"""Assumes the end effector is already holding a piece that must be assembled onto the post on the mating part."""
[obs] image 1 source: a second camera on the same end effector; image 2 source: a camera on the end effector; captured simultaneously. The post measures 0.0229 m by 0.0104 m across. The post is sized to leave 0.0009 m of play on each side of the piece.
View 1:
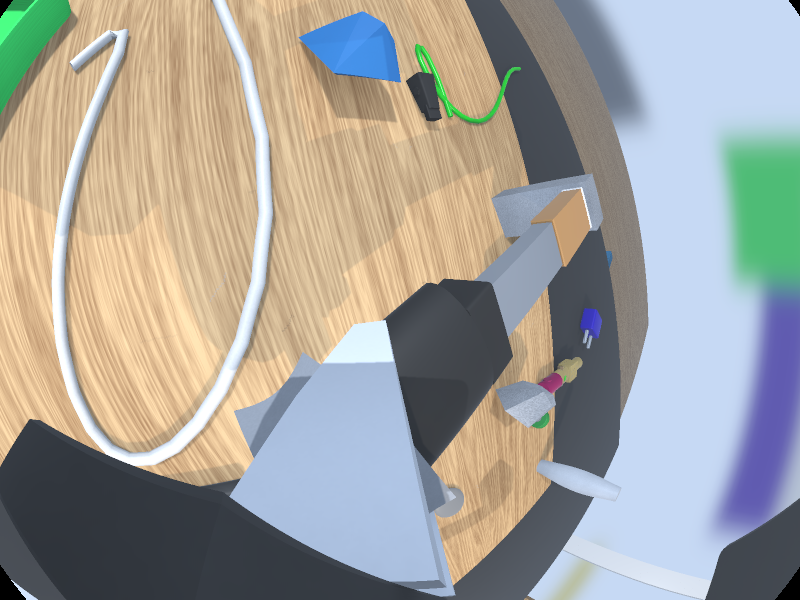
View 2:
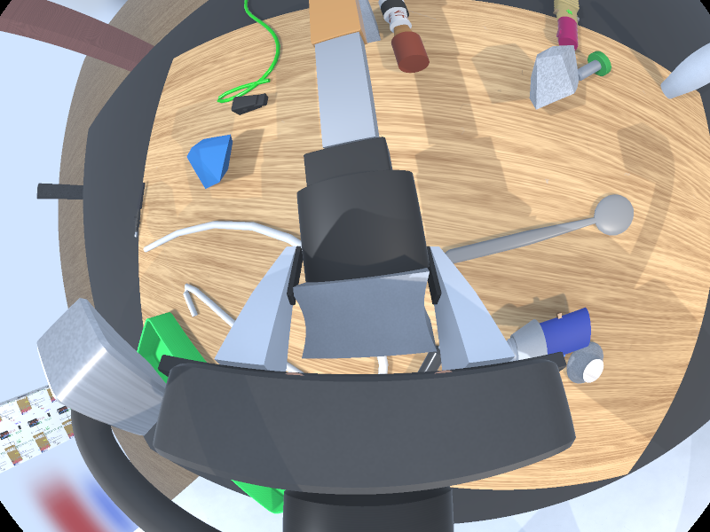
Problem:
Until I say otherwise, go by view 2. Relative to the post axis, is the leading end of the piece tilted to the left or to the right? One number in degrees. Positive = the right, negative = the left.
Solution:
-2
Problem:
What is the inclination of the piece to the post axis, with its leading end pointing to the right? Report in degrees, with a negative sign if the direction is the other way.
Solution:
-2
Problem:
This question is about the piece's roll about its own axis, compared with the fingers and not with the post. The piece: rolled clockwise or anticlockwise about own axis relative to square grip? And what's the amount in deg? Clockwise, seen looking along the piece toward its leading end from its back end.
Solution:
anticlockwise, 12°
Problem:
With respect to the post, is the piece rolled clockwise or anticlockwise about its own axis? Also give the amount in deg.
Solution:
clockwise, 4°
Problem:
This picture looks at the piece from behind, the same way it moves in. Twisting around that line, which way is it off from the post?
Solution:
Clockwise.
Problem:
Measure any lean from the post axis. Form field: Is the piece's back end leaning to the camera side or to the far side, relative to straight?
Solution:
The back end leans 3° to the camera side.
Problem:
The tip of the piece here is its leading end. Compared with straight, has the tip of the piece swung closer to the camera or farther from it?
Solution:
farther
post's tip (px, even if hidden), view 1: (484, 316)
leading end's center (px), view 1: (479, 319)
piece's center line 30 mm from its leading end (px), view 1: (427, 379)
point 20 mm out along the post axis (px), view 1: (450, 351)
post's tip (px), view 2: (351, 145)
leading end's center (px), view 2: (348, 153)
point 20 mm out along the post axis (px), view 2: (357, 189)
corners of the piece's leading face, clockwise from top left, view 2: (302, 154), (384, 135), (389, 153), (319, 168)
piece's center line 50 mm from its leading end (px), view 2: (365, 270)
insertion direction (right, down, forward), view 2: [-0.11, -0.99, -0.06]
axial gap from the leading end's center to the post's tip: 3.5 mm
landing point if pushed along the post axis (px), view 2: (347, 145)
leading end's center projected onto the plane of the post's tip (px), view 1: (485, 313)
